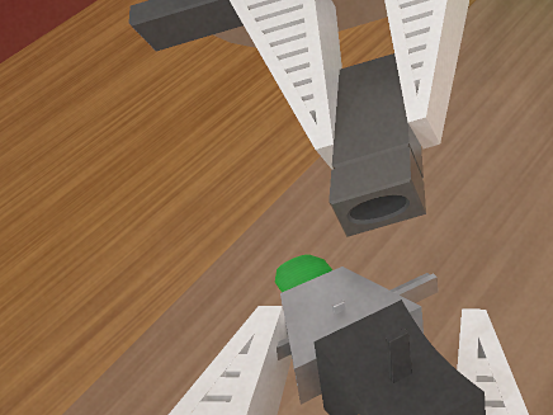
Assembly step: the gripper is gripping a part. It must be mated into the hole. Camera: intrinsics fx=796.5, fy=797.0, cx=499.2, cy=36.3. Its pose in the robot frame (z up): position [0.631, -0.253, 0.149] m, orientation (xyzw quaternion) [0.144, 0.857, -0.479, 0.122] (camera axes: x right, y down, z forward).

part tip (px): [294, 263]
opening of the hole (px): [378, 209]
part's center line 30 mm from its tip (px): [380, 376]
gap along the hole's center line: 4 mm
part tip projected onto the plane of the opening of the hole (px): [296, 243]
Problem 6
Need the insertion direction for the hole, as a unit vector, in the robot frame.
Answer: [0.00, -1.00, 0.00]
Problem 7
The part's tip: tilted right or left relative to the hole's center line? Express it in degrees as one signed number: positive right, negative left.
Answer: -27
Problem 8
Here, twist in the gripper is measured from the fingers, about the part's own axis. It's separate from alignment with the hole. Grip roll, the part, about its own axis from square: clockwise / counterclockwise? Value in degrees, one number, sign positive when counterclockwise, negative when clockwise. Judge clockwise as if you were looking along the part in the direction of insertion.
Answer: 2
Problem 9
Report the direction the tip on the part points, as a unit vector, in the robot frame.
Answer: [0.49, -0.87, 0.05]
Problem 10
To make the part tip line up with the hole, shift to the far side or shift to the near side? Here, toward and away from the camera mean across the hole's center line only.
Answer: near side
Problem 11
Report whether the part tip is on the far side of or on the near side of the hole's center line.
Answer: far side
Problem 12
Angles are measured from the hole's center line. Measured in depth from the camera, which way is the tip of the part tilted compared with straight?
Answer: Away from the camera
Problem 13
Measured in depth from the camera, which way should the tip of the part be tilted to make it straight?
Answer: Toward the camera
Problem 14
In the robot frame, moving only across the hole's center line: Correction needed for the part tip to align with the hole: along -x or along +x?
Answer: -x
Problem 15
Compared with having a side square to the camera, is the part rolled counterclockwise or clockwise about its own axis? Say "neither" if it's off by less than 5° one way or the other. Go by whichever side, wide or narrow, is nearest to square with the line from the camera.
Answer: clockwise
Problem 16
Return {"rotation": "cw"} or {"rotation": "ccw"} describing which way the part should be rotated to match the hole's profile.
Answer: {"rotation": "ccw"}
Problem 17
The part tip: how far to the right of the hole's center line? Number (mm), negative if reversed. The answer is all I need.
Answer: -13
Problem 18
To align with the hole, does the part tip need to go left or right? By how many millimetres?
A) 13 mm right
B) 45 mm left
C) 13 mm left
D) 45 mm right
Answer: A
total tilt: 29°
